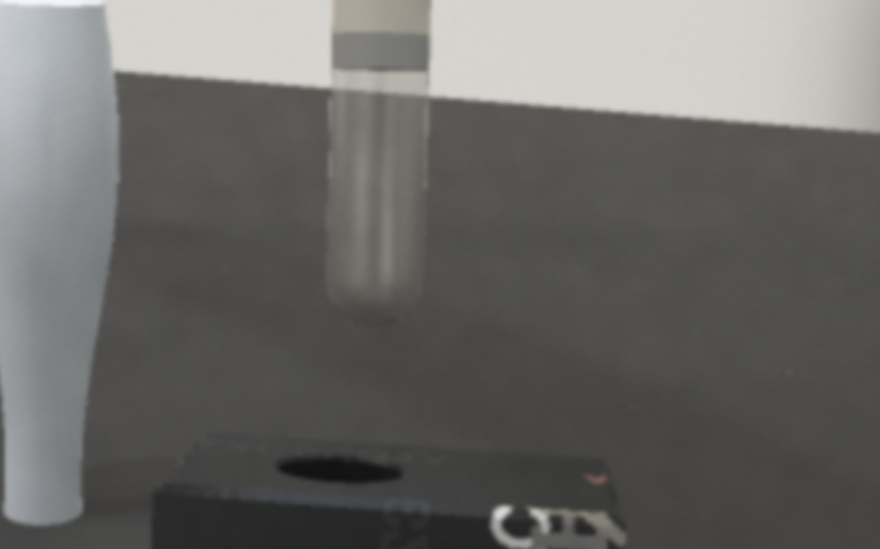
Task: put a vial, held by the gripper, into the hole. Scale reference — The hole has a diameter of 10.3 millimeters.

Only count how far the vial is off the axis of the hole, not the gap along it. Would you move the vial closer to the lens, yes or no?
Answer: Yes
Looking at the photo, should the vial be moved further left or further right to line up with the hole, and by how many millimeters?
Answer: Further left, 2.2 mm
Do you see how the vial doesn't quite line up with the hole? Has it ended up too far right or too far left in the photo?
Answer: It's ended up too far right.
